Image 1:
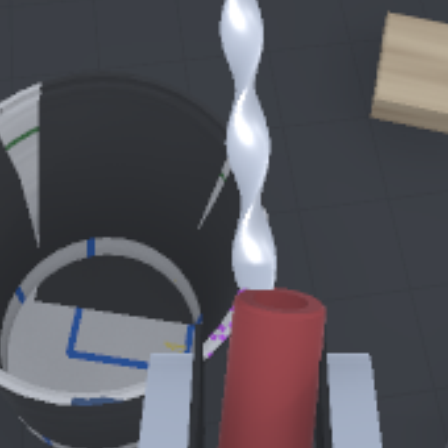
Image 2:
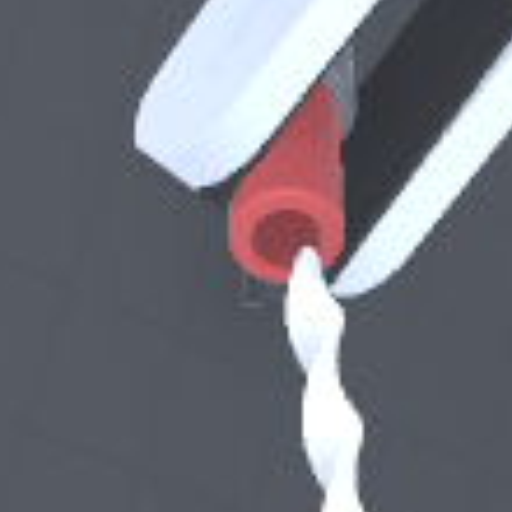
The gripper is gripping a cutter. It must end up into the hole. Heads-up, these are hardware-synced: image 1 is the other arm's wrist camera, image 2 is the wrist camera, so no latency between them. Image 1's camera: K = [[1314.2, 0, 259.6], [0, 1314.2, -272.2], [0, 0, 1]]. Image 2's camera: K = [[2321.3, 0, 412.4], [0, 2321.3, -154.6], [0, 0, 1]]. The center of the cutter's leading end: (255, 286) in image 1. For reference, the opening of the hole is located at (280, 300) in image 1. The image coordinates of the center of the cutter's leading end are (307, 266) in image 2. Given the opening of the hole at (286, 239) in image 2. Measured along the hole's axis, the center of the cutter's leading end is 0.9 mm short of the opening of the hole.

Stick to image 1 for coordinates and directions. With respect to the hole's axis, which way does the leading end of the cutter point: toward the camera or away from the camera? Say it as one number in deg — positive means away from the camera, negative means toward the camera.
-1
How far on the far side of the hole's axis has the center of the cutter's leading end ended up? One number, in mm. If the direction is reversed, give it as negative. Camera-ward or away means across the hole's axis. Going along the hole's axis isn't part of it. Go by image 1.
0.1
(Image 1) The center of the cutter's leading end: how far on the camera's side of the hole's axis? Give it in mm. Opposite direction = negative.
-0.1
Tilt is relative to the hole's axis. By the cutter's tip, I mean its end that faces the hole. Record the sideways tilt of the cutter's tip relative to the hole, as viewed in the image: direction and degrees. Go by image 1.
Right, 10°
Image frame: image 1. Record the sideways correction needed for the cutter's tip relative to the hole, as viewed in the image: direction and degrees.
Left, 10°
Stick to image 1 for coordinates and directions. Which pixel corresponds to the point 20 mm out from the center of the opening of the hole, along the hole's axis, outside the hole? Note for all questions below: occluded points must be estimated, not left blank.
(302, 92)
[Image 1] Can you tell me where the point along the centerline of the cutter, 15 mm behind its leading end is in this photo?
(247, 129)
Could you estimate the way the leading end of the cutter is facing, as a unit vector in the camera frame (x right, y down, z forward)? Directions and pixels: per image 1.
[0.06, 0.98, -0.17]
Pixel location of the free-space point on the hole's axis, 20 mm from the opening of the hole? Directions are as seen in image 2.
(288, 406)
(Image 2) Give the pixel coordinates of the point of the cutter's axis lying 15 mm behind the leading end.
(330, 411)
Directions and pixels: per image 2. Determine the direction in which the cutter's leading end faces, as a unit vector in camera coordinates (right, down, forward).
[-0.15, -0.56, 0.82]
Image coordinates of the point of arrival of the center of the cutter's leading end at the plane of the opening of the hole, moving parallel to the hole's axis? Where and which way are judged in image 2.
(307, 260)
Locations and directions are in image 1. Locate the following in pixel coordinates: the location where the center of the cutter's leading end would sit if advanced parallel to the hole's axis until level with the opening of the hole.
(254, 296)
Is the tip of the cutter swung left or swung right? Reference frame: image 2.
It's swung left.
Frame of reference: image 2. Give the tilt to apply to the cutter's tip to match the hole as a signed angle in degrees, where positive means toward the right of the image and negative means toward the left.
+5°
